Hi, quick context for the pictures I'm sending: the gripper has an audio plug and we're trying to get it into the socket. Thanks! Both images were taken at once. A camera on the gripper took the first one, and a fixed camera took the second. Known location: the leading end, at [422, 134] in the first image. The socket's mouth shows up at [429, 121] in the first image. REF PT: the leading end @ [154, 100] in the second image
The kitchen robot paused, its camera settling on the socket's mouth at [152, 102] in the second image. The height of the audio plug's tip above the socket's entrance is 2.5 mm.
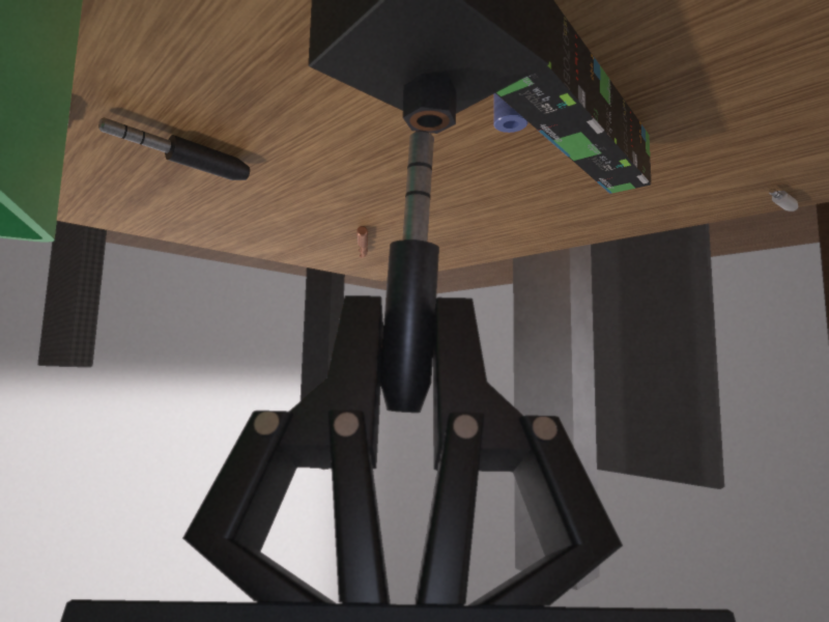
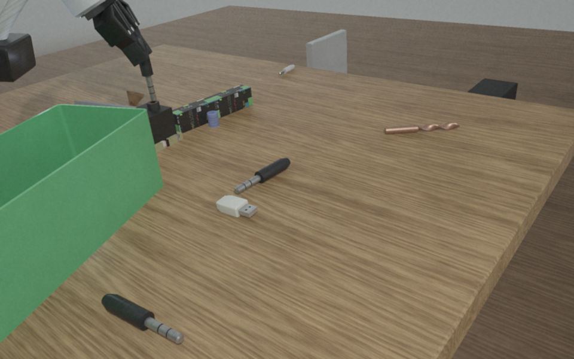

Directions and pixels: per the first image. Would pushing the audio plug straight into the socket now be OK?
Not yet. Tilt the audio plug's back end 3° right, pivoting on its leading end. Shift the audio plug 1.9 mm right and 2.2 mm towards the camera. Then guide it straight in.
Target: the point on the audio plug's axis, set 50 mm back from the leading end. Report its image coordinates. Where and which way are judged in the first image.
[409, 326]
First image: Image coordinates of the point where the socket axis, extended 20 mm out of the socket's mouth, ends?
[428, 196]
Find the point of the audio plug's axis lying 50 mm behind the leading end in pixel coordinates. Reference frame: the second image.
[143, 56]
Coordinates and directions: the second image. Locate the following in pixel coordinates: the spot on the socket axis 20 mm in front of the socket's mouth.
[149, 85]
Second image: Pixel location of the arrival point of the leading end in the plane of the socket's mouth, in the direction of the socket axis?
[154, 102]
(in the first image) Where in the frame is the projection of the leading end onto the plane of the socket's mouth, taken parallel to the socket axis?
[422, 125]
